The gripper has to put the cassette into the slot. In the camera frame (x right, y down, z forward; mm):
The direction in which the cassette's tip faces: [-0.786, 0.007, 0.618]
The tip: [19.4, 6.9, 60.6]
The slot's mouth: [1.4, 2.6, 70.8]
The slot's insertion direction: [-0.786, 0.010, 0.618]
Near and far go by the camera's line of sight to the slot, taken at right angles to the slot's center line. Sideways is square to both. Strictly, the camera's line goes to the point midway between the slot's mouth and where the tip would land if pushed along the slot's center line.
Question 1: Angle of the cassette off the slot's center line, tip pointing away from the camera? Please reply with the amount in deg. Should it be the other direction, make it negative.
0

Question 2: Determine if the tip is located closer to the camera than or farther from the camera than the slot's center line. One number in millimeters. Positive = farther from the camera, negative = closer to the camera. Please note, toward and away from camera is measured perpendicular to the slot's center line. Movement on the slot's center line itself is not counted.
+3

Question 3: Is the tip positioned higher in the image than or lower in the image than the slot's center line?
lower
